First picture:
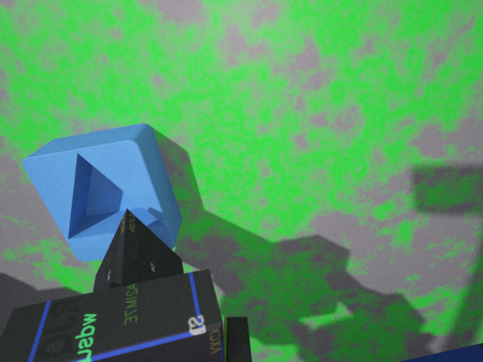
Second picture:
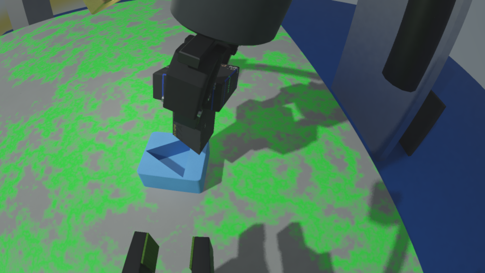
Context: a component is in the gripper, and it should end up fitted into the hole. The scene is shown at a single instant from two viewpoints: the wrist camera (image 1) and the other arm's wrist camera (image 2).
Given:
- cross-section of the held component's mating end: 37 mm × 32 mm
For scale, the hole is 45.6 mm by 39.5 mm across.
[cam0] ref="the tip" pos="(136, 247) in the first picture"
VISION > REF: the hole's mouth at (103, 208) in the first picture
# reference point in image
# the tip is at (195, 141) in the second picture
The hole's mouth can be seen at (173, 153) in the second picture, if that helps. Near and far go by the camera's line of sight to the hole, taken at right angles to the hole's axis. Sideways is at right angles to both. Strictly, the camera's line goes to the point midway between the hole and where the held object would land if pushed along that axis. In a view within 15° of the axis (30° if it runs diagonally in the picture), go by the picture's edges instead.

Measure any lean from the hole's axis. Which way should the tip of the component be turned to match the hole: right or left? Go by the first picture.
Right
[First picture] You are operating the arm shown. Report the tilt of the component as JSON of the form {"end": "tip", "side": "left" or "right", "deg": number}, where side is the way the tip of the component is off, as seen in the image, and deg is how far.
{"end": "tip", "side": "left", "deg": 14}
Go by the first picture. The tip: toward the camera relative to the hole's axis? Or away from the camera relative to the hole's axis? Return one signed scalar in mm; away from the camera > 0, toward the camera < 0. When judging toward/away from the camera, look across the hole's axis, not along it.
6
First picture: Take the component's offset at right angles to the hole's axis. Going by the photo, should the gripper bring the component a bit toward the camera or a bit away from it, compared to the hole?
A bit toward the camera, 6 mm.
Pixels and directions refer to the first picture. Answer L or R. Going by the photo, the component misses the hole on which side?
R
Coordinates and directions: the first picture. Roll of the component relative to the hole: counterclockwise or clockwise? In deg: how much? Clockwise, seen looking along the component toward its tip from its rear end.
Clockwise, 10°
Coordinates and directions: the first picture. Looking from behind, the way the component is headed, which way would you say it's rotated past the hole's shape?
Clockwise.
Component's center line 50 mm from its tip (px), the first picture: (133, 357)
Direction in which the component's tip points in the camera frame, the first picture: [-0.27, -0.48, 0.83]
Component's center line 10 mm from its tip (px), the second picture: (195, 131)
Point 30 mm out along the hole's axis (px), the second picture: (168, 129)
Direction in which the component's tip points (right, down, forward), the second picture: [-0.14, 0.84, 0.52]
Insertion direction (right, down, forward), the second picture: [-0.07, 0.68, 0.73]
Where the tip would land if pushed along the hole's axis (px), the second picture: (195, 146)
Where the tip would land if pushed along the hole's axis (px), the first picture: (140, 236)
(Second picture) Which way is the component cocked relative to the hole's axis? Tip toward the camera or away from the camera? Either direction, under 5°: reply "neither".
Toward
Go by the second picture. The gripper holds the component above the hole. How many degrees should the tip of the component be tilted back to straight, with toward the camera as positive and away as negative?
-13°
